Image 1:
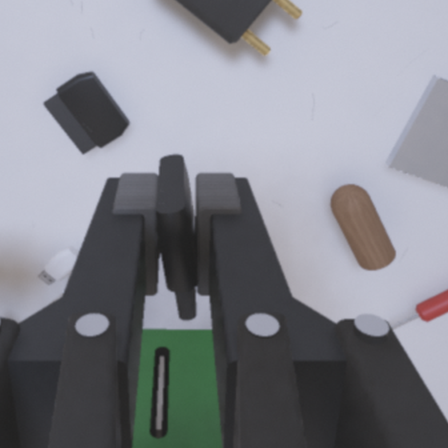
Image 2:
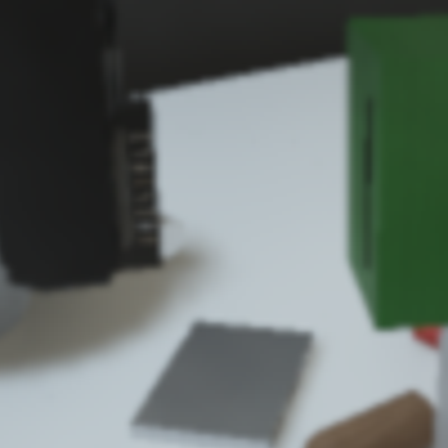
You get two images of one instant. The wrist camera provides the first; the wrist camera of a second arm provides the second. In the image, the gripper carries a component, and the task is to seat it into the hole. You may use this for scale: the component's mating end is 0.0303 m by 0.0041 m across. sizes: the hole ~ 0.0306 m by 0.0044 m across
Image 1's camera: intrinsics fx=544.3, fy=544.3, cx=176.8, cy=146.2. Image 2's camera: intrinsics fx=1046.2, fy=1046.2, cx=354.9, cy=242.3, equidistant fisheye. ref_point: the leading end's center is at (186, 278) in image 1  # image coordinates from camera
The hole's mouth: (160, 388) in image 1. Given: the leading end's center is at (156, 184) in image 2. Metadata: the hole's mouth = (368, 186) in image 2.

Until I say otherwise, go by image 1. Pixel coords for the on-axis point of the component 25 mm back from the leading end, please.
(172, 187)

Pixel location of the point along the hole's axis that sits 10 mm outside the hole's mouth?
(160, 358)

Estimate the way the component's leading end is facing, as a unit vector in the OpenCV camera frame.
[0.14, 0.91, 0.38]

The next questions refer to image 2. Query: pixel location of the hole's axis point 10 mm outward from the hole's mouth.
(307, 189)

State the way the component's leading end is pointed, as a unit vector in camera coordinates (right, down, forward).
[0.95, -0.11, 0.29]

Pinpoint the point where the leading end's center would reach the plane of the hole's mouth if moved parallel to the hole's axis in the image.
(360, 172)

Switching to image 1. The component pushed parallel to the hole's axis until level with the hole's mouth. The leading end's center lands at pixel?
(186, 387)

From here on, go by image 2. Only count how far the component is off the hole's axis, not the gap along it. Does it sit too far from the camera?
Yes.

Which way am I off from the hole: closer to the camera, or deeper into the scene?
Deeper into the scene.

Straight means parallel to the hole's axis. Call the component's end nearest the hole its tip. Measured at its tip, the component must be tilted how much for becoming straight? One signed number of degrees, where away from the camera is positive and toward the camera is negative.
-8°

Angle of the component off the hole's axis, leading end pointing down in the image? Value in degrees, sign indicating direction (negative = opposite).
-3

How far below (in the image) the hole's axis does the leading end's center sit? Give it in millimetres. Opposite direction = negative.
-2

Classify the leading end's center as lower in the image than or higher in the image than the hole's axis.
higher
